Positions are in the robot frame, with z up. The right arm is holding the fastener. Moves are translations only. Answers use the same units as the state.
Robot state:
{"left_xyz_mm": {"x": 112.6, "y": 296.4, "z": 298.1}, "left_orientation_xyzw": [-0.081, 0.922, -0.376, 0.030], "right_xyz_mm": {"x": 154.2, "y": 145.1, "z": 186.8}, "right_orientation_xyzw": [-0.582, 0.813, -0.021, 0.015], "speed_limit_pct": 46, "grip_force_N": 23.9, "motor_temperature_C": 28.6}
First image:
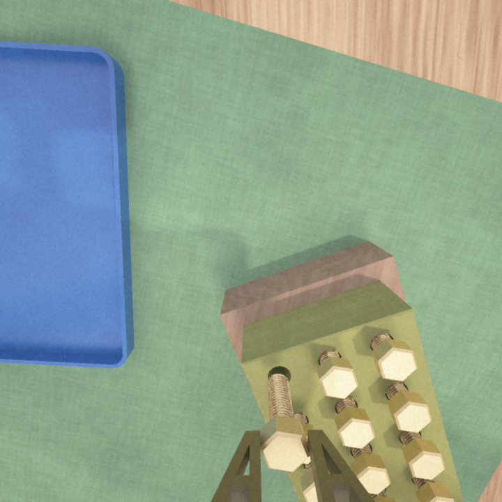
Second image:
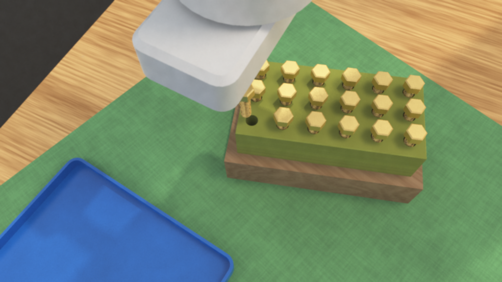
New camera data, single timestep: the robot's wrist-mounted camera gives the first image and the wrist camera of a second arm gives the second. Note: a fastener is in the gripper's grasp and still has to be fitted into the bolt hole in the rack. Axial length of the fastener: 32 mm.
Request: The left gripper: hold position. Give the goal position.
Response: {"x": 112.6, "y": 296.4, "z": 298.1}
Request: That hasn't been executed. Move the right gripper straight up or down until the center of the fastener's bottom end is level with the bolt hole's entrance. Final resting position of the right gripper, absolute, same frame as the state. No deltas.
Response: {"x": 154.2, "y": 145.1, "z": 177.7}
